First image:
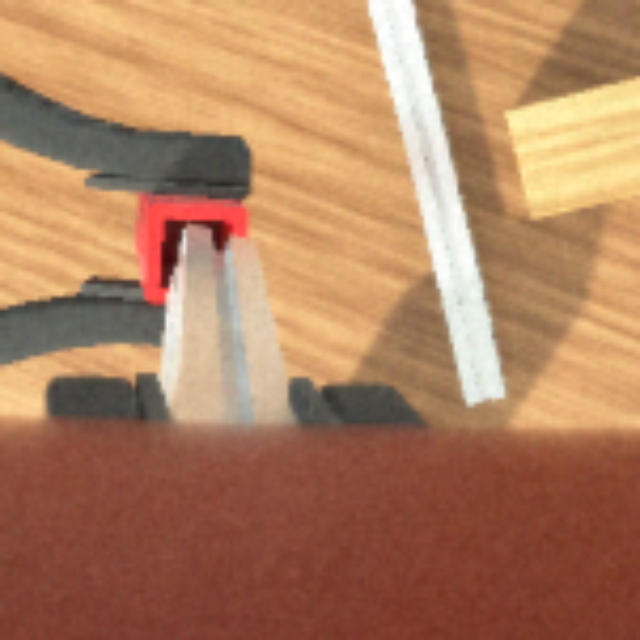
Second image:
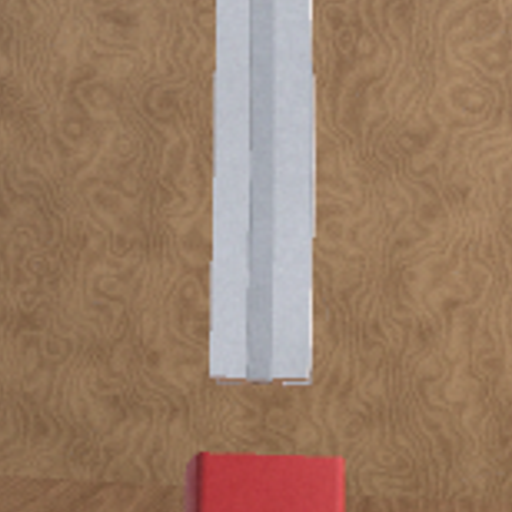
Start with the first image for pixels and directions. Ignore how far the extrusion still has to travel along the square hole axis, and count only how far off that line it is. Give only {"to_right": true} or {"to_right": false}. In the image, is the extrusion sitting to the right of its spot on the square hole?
{"to_right": true}
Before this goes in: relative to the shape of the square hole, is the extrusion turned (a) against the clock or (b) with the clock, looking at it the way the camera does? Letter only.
b
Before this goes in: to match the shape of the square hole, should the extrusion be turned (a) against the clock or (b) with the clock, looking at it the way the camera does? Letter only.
a
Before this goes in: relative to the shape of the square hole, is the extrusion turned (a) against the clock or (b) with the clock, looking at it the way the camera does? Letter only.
b
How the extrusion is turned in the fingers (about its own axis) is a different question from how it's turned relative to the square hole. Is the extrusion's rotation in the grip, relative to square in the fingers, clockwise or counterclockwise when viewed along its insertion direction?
Clockwise
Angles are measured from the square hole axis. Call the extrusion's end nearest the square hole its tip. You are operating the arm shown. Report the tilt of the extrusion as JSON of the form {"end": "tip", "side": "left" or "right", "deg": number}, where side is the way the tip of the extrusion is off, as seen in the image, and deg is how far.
{"end": "tip", "side": "right", "deg": 4}
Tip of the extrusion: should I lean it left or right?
Left.
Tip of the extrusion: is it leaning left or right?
Right.
